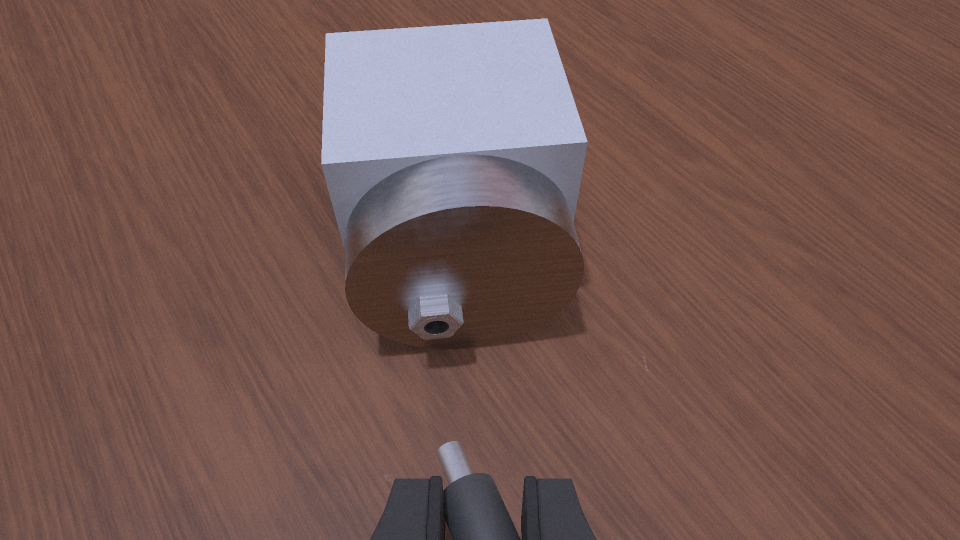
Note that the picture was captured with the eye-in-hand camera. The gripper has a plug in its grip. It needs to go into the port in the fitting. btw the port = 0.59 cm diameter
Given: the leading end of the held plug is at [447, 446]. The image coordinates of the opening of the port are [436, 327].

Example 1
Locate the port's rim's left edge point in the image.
[424, 328]
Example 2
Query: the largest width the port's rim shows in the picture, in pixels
25
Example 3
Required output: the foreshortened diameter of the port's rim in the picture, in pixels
13
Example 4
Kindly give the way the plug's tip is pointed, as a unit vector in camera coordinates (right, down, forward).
[-0.37, -0.62, 0.69]
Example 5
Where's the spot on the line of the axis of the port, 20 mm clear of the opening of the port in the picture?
[444, 406]
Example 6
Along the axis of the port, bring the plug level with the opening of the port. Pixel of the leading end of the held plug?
[436, 330]
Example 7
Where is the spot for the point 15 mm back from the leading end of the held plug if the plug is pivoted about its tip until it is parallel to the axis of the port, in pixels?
[455, 520]
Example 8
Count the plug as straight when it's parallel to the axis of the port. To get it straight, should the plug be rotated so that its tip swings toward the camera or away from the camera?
Toward the camera
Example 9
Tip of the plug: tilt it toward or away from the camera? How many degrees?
Toward, 11°
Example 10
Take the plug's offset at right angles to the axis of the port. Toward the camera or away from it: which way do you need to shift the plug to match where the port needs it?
Toward
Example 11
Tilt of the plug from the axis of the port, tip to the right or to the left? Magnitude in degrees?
15° left
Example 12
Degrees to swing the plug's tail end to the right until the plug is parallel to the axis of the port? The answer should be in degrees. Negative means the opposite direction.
-15
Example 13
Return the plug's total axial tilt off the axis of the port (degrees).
18
